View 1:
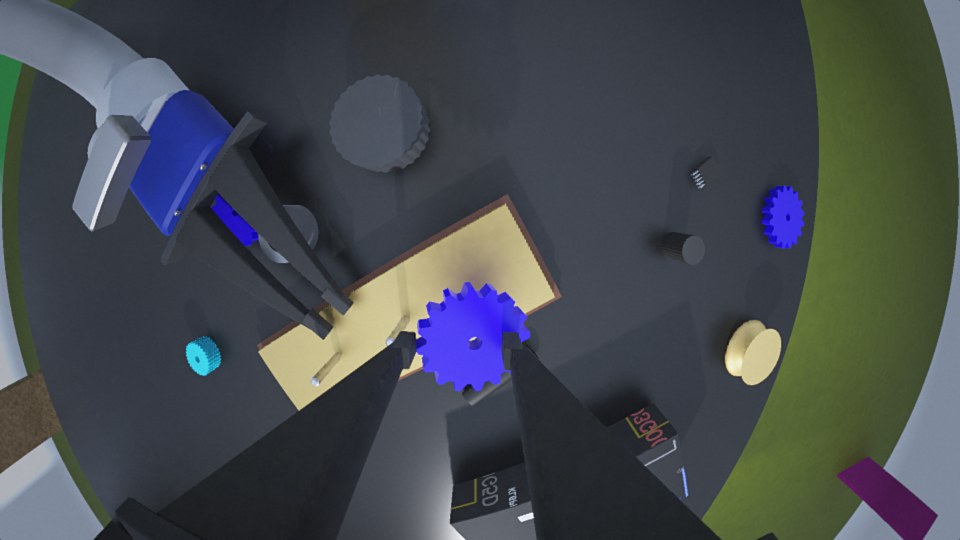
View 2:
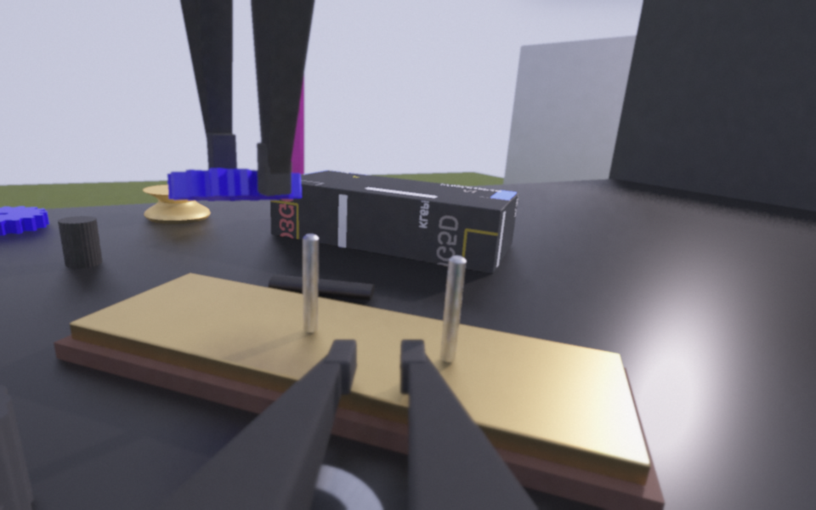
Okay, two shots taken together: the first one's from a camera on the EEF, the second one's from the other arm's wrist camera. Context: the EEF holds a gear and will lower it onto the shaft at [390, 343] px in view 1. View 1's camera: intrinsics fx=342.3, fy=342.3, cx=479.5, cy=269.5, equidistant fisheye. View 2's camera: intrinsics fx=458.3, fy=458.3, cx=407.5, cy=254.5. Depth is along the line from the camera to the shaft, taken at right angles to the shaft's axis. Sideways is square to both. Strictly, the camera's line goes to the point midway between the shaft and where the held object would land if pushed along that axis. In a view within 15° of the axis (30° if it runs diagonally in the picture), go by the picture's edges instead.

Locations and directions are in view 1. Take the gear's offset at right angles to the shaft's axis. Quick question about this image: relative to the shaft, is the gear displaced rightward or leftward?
It's displaced rightward.
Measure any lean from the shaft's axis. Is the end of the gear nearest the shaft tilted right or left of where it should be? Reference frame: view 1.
left
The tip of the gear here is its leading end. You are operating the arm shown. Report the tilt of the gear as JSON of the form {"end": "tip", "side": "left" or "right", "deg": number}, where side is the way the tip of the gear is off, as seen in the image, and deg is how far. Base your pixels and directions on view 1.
{"end": "tip", "side": "left", "deg": 14}
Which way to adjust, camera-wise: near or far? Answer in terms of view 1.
Far.
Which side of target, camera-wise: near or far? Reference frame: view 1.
Near.
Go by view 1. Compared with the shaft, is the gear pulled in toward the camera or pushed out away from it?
Pulled in
